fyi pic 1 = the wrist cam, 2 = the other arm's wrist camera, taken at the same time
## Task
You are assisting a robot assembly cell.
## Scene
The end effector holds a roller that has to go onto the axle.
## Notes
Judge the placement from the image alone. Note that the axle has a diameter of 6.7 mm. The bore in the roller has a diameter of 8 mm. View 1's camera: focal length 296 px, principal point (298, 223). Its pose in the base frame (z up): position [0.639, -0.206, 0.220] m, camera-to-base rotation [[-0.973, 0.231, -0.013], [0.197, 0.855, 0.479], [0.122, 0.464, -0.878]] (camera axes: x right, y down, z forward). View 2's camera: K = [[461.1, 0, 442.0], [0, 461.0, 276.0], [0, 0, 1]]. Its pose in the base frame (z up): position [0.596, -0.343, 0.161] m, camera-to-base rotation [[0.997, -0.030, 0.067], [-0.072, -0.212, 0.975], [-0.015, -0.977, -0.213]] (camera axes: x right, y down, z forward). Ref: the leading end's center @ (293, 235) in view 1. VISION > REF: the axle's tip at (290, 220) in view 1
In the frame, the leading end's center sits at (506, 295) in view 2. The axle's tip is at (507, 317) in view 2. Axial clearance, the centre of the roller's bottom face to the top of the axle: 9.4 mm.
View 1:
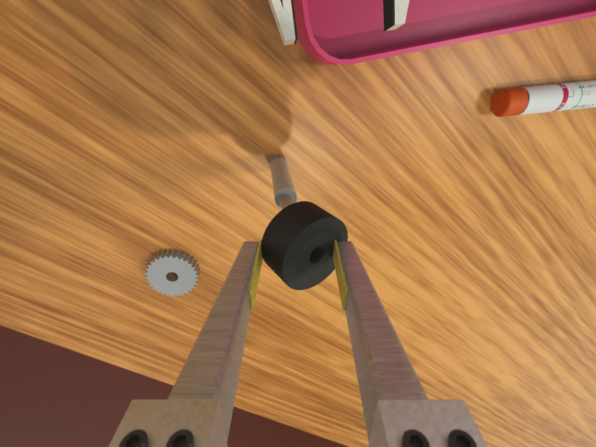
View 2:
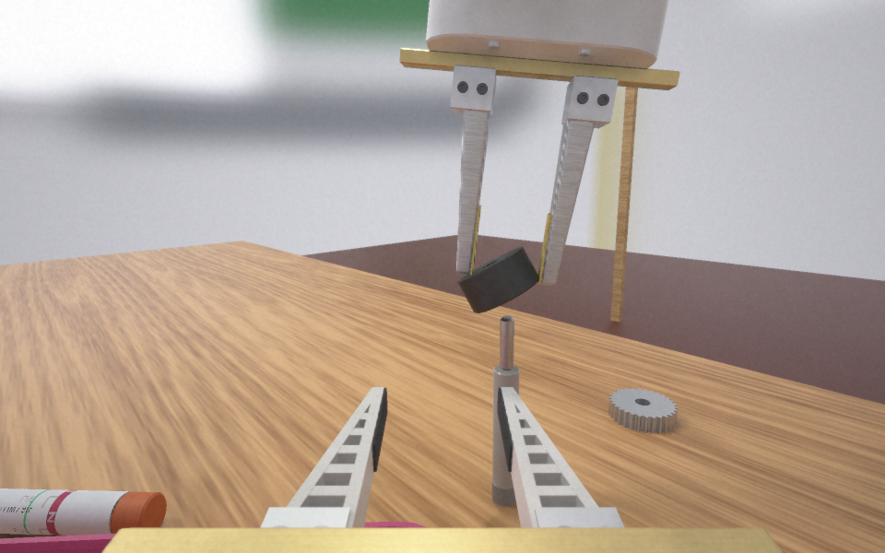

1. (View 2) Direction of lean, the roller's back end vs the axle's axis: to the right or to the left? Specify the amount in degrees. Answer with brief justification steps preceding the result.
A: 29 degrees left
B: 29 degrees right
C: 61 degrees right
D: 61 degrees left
Leading end at (506, 295)
10 mm back along its center line: (496, 277)
If it were straight, that would be at (507, 274)
The difference has a component of 10.5 px to the left
At about 2.18 px/mm, that's 10.5 / 2.18 = 4.8 mm
Its back end leans asin(4.8 / 10) = 29° that way, so its leading end points to the right
So: A

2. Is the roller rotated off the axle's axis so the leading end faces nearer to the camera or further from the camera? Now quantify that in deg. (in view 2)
5 degrees nearer

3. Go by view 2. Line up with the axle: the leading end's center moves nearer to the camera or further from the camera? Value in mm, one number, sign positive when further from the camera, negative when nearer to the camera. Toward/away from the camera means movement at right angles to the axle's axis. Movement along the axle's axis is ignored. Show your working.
View 2: leading end at (506, 295), axle at (507, 317)
View 1: leading end at (293, 235), axle at (290, 220)
Let g be the gap along the axis, d the offset away from view 2's camera, and s the offset to the right in view 2
s ≈ -0.3 mm
In view 2 it looks 9.9 mm out along the axis: 0.95 g + 0.3 d = 9.9
In view 1 it looks 7.1 mm out along the axis: 0.46 g + 0.87 d - 0.17 s = 7.1
Solving: g = 9.4 mm, d = 3.1 mm
So: -3.1
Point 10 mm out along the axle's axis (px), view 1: (293, 230)
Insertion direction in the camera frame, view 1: [-0.12, -0.46, 0.88]
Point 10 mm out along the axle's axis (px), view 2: (507, 296)
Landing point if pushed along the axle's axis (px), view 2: (506, 315)
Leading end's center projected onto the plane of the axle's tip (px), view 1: (291, 225)
